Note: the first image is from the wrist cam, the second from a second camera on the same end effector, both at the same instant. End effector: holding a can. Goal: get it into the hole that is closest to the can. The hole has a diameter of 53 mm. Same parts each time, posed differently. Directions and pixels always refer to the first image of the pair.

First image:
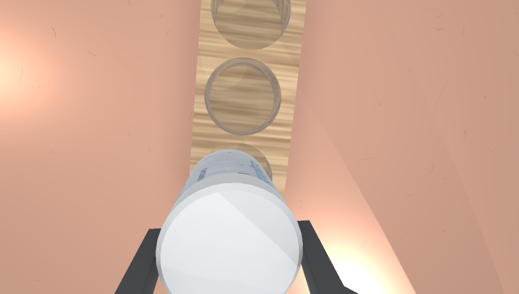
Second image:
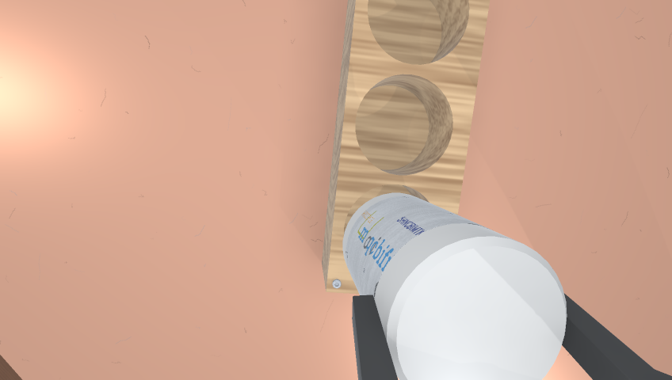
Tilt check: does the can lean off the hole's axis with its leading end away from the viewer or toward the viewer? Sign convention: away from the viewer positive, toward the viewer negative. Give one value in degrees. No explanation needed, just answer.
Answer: 0

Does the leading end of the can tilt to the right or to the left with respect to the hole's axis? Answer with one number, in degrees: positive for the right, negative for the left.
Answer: -2

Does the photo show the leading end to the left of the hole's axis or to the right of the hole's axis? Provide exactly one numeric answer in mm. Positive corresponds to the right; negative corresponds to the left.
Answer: -4.7
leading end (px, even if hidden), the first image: x=228, y=187
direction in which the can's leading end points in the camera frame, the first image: [-0.11, -0.13, 0.99]

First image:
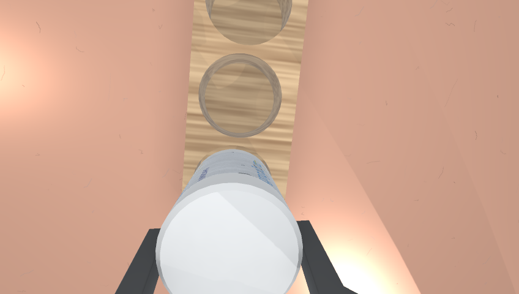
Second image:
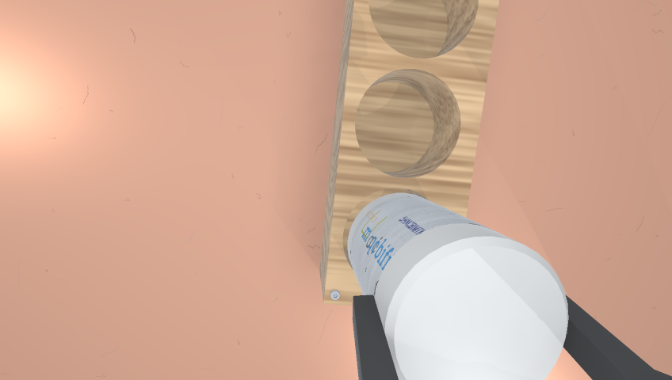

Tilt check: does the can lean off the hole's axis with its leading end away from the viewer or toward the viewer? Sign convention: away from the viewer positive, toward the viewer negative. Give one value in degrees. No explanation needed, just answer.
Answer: 0

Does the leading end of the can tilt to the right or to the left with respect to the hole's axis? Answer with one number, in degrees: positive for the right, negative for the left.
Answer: 0

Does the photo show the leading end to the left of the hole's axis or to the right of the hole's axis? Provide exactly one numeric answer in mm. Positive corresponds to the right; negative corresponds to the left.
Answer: -0.1
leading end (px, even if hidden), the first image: x=232, y=187
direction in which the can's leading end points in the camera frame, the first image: [-0.07, -0.13, 0.99]
